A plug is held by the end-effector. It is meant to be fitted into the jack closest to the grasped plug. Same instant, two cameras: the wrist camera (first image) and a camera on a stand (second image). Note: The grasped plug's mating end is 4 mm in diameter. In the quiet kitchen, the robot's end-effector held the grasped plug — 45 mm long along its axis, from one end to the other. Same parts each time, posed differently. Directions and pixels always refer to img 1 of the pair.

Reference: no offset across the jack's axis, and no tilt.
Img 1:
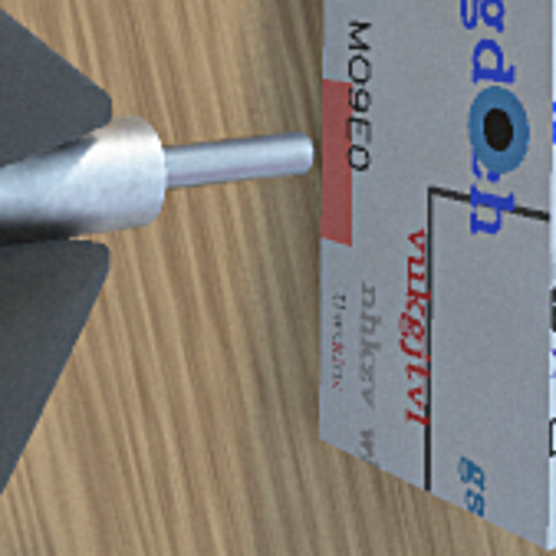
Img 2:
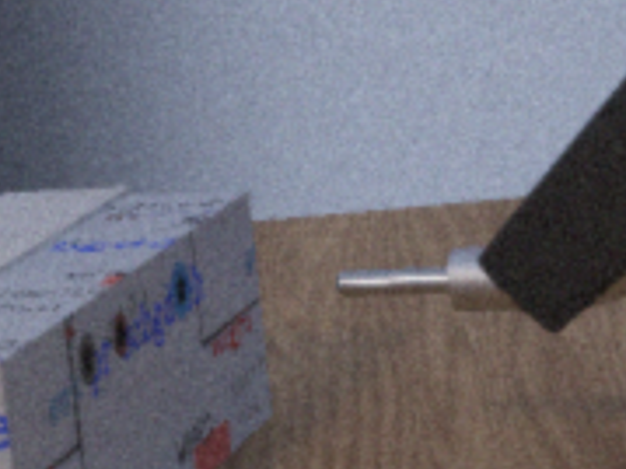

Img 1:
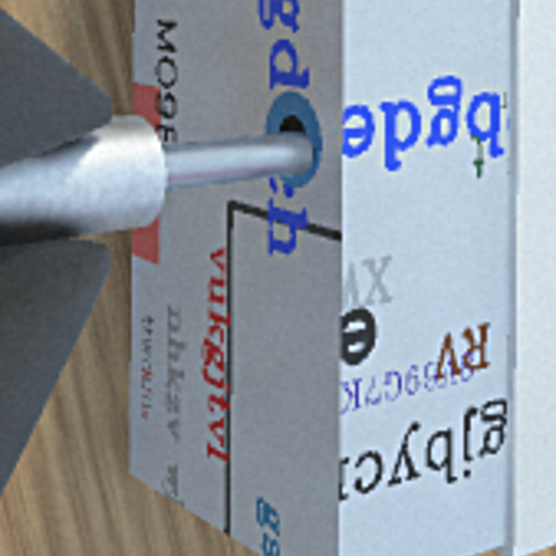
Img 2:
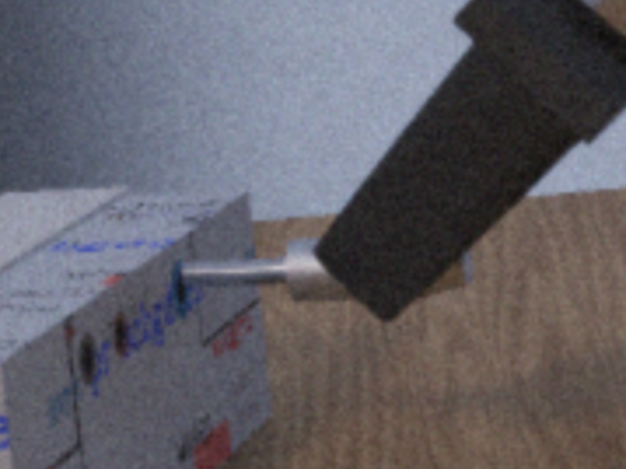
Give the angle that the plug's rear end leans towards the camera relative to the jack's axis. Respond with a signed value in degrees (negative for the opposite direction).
0.0
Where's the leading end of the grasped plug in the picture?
(305,151)
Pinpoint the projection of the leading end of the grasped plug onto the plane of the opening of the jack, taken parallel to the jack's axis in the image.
(306,151)
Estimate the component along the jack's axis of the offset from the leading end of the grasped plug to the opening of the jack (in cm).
0.01

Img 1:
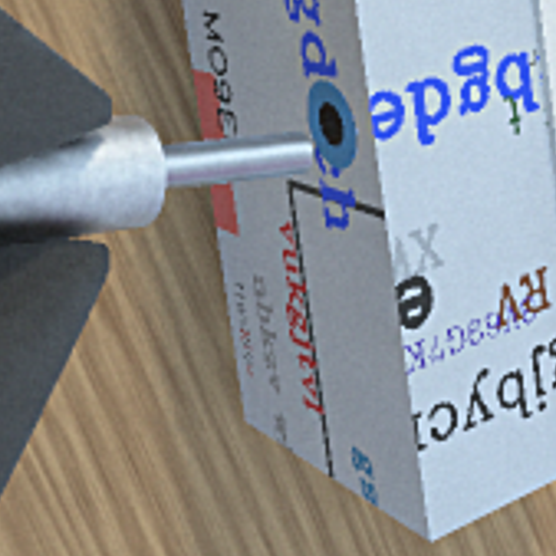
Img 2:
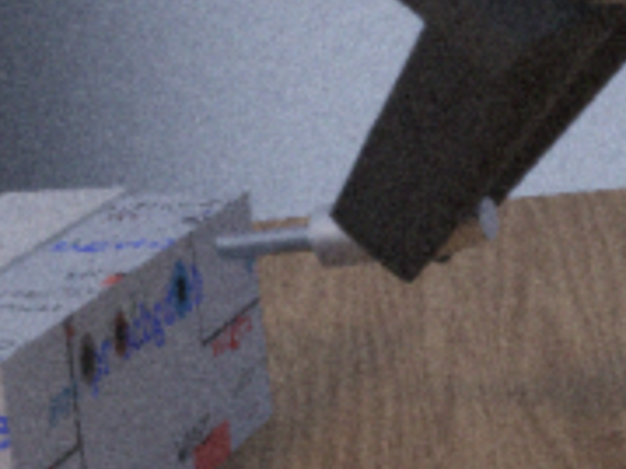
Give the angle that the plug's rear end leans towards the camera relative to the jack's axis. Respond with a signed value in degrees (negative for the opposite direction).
8.4
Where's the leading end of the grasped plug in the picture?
(305,151)
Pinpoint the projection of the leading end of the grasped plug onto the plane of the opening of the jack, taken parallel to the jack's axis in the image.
(366,133)
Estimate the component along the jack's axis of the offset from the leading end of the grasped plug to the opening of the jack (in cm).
0.70
